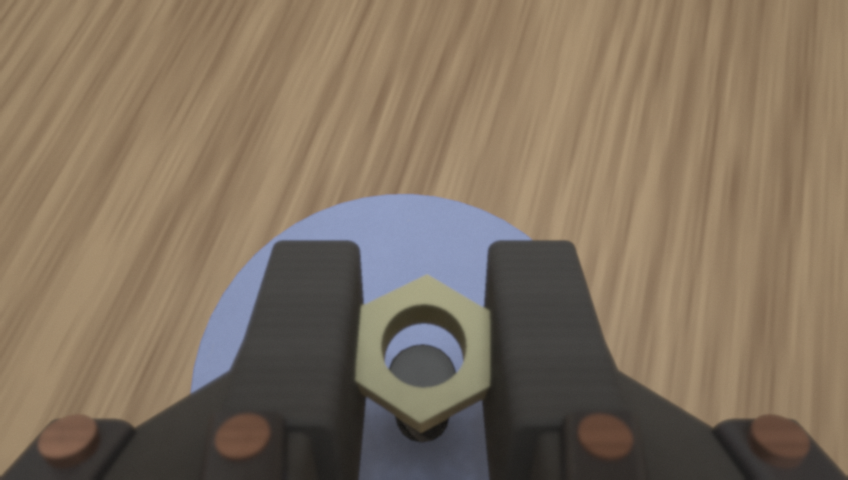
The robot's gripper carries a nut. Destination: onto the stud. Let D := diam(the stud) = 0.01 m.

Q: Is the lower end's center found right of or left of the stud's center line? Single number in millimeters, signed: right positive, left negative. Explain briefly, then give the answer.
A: Lower end at (423, 361), stud at (422, 377)
Gap along the axis ≈ 4.0 mm
Pushed straight on, it lands at (423, 368)
Its miss has a component of 1.8 px right
Scale that way ≈ 7.21 px/mm
Offset = 1.8 / 7.21 = 0.2 mm
=> 0.2
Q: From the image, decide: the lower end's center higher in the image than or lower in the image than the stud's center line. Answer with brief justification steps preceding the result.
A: Lower end at (423, 361), stud at (422, 377)
Gap along the axis ≈ 4.0 mm
Pushed straight on, it lands at (423, 368)
Its miss has a component of 8.7 px up in the image
Scale that way ≈ 7.18 px/mm
Offset = 8.7 / 7.18 = 1.2 mm
=> higher
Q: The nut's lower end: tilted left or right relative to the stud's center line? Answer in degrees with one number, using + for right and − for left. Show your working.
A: Lower end at (423, 361)
10 mm back along its center line: (423, 341)
If it were straight, that would be at (423, 341)
The difference has a component of 0.0 px left
At about 8.37 px/mm, that's 0.0 / 8.37 = 0.0 mm
Its tail end leans asin(0.0 / 10) = 0° that way
=> 0
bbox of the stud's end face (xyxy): [387, 343, 456, 412]
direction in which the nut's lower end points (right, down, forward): [0.00, 0.41, 0.91]
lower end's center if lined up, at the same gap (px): (422, 370)
